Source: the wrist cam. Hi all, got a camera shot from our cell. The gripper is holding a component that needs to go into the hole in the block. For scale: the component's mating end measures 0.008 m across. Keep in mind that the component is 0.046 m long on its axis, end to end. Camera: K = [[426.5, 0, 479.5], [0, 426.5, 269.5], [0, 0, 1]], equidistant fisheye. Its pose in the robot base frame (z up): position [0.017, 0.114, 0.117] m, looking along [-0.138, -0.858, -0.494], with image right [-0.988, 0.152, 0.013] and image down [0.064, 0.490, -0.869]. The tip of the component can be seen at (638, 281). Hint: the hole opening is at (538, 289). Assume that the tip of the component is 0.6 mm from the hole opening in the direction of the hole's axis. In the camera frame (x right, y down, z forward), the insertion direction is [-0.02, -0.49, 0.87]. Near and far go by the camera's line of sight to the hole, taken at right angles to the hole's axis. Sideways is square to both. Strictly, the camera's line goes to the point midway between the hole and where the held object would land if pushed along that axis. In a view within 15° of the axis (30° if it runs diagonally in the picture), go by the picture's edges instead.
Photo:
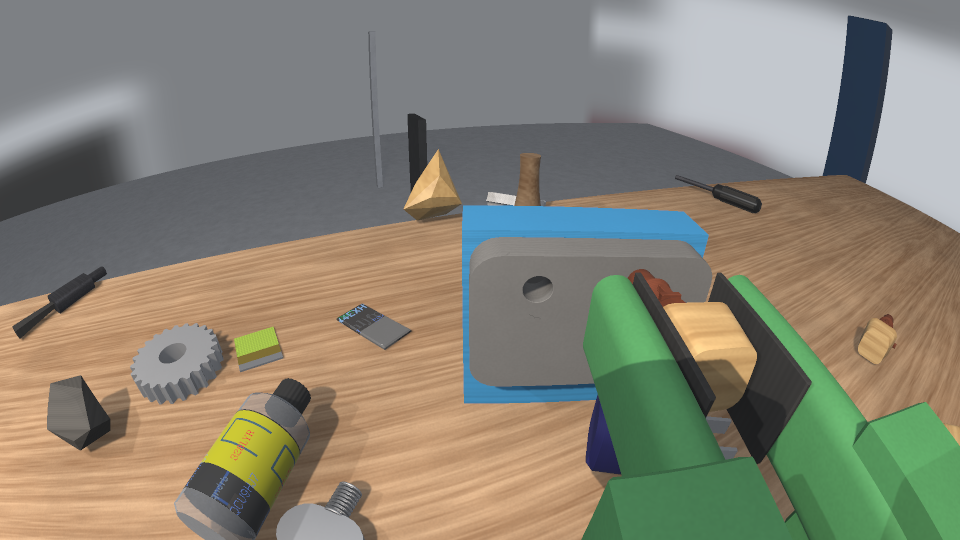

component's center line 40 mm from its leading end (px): (704, 365)
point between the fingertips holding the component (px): (668, 313)
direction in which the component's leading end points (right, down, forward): [-0.02, -0.39, 0.92]
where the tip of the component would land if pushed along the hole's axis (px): (638, 280)
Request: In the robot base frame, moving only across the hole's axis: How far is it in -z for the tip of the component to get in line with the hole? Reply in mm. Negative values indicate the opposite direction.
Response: 2.7
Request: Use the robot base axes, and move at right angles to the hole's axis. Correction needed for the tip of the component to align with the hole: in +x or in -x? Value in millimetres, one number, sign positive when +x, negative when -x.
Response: 28.1
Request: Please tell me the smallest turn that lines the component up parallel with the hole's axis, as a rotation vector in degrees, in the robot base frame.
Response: [-6, 1, 0]
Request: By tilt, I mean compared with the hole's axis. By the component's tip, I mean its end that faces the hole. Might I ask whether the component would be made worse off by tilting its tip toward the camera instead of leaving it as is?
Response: No
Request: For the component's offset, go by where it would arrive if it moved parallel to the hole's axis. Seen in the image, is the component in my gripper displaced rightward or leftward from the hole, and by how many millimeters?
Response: Rightward, 26.2 mm
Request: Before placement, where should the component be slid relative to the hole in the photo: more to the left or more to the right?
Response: It should be slid more to the left.
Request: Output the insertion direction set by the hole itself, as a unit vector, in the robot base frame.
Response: [-0.14, -0.99, 0.00]
